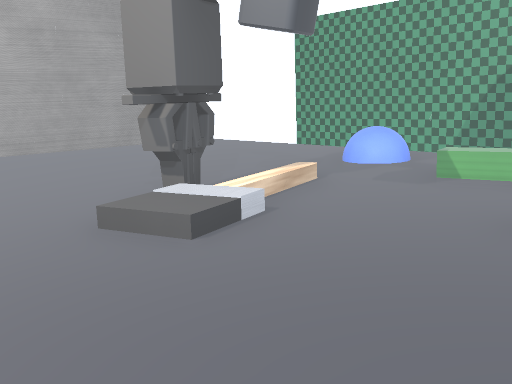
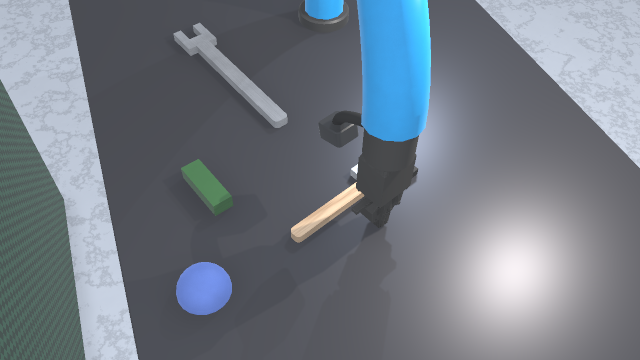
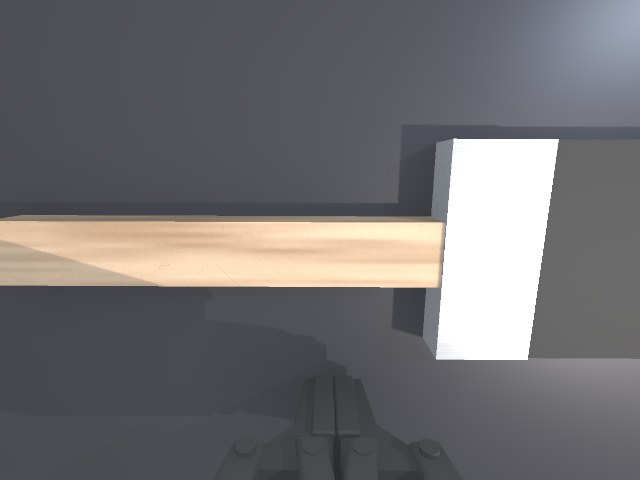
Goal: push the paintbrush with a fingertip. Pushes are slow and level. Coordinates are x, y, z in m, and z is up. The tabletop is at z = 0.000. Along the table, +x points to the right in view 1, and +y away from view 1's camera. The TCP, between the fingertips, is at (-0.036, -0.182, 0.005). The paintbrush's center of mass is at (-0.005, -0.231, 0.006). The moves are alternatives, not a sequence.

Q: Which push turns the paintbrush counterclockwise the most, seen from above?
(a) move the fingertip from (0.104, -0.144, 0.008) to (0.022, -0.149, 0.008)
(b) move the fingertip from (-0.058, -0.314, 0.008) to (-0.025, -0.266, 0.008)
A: (a)
